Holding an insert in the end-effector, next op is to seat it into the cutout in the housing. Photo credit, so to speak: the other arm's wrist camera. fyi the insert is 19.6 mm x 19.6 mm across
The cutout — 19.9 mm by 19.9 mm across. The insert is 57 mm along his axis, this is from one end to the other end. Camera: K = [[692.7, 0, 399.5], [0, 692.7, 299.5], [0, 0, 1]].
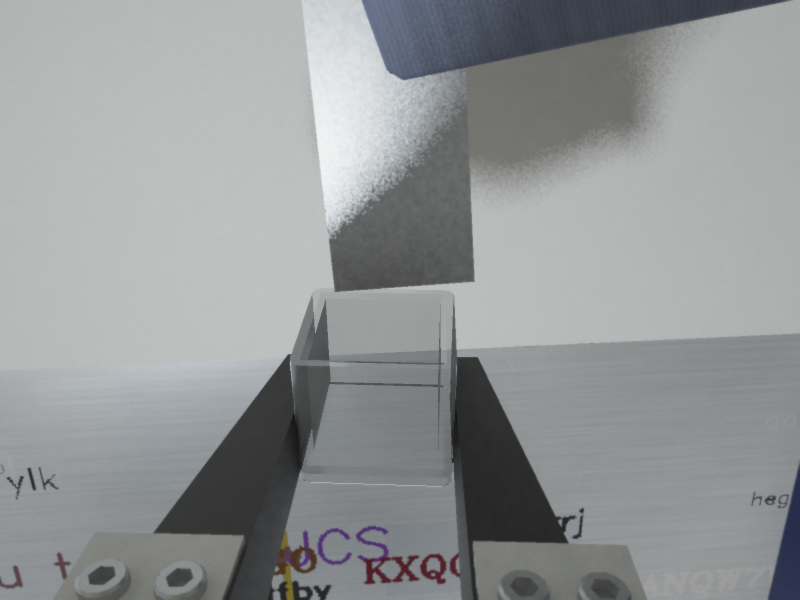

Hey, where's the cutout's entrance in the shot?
[378, 324]
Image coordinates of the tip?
[404, 267]
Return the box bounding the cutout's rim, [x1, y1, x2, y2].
[306, 294, 441, 359]
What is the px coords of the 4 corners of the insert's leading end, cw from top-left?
[345, 255], [462, 246], [474, 281], [334, 292]
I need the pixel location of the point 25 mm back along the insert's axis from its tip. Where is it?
[390, 98]
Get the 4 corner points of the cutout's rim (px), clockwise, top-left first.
[325, 294], [440, 296], [441, 359], [306, 356]
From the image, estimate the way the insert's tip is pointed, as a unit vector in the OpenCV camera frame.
[0.08, 0.94, 0.32]
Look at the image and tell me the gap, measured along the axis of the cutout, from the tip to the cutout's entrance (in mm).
10 mm
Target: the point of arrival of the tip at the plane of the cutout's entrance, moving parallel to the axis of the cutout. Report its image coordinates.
[404, 323]
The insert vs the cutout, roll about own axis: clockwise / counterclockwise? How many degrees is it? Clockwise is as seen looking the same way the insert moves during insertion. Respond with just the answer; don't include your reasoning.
counterclockwise, 3°
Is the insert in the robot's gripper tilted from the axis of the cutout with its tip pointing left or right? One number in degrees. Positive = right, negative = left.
4
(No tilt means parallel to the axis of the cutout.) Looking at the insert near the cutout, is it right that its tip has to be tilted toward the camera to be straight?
No
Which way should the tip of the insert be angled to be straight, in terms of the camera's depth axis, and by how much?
Away from the camera, 9°
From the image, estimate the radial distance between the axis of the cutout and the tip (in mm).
4 mm
